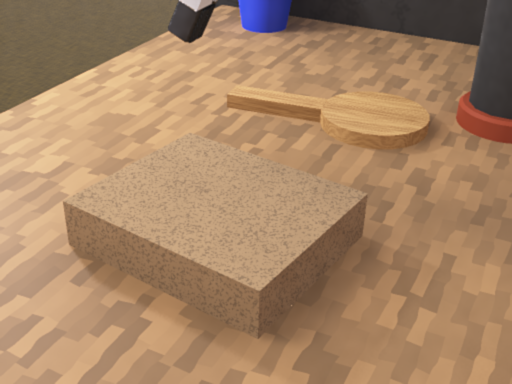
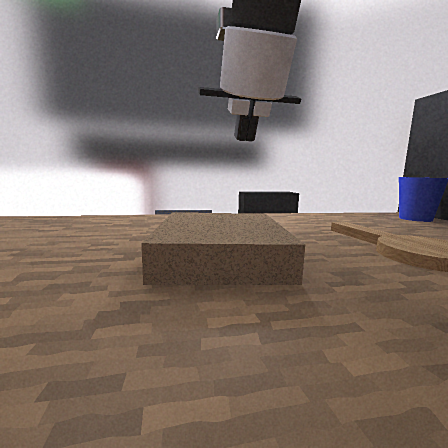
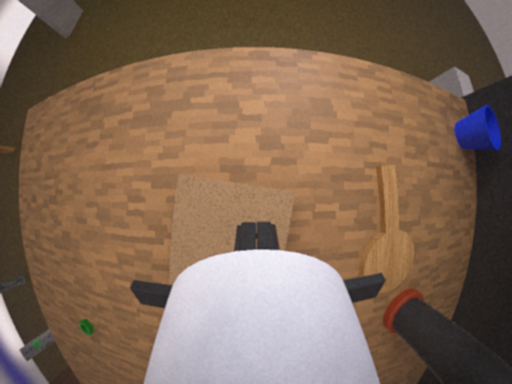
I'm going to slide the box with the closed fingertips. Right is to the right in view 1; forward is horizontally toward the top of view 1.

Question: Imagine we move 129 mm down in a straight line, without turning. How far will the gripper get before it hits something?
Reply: About 95 mm
